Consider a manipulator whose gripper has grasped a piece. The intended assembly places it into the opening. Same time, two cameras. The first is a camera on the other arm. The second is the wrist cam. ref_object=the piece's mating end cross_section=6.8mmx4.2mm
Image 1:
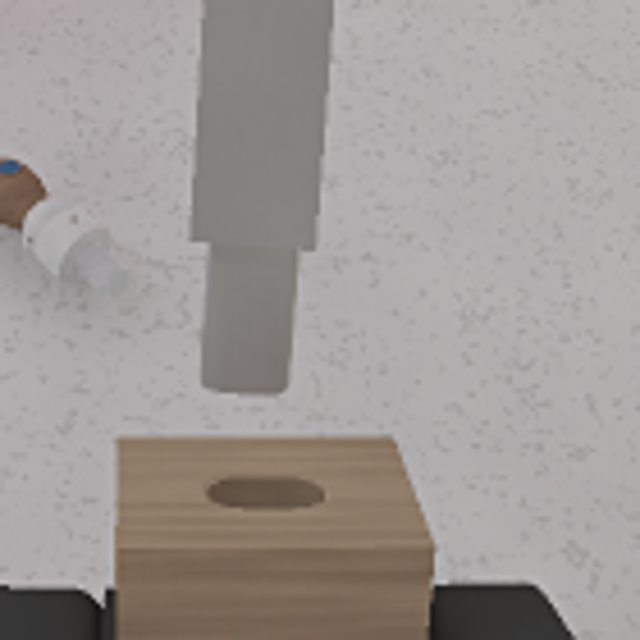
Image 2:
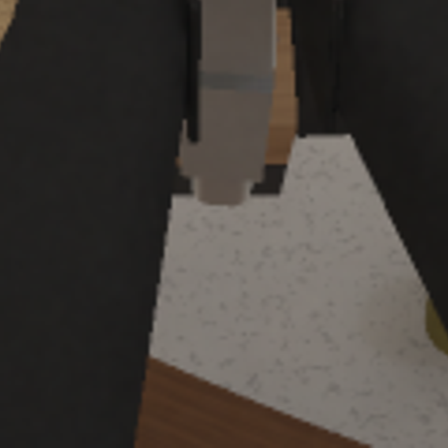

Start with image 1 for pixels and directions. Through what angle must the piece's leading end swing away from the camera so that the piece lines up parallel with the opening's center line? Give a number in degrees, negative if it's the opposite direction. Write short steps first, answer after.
Leading end at [244, 385]
20 mm back along its center line: [261, 123]
If it were straight, that would be at [252, 124]
The difference has a component of 1.2 px further from the camera
At about 3.18 px/mm, that's 1.2 / 3.18 = 0.4 mm
Its rear end leans asin(0.4 / 20) = 1° that way, so its leading end points nearer to the camera
Answer: +1

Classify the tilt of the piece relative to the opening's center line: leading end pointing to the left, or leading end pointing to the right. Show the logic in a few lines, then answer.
Leading end at [244, 385]
20 mm back along its center line: [261, 123]
If it were straight, that would be at [252, 124]
The difference has a component of 9.1 px to the right
At about 13.99 px/mm, that's 9.1 / 13.99 = 0.7 mm
Its rear end leans asin(0.7 / 20) = 2° that way, so its leading end points to the left
Answer: left

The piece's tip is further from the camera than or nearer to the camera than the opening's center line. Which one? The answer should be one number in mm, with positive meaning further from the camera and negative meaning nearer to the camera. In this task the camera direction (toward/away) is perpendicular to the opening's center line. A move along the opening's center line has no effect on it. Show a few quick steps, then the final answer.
Image 1: leading end at [244, 385], opening at [266, 489]
Image 2: leading end at [221, 190], opening at [216, 66]
Let g be the gap along the axis, d the offset away from image 1's camera, and s the offset to the right in image 1
s ≈ -1.8 mm
In image 1 it looks 7.7 mm out along the axis: 0.9 g + 0.43 d = 7.7
In image 2 it looks -15.2 mm out along the axis: 0.47 g - 0.88 d - 0.03 s = -15.2
Solving: g = 0.2 mm, d = 17.5 mm
Answer: +17.5

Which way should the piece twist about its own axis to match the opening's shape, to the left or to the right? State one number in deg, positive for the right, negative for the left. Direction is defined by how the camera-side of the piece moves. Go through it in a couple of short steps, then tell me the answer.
Across its leading end, its midline runs from [199, 381] to [288, 388]
Matched to the opening, that would run from [199, 383] to [288, 386]
So it's rolled about 7° to the left
Answer: +7
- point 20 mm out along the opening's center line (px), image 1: [277, 193]
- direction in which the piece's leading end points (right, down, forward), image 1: [-0.05, 0.97, 0.22]
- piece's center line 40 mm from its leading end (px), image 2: [230, 39]
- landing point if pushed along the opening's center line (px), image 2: [221, 191]
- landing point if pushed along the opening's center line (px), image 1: [243, 388]

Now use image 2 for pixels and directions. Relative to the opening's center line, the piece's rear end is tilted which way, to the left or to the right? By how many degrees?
left, 2 deg

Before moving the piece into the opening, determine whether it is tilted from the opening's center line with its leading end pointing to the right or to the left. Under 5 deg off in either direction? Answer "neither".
neither
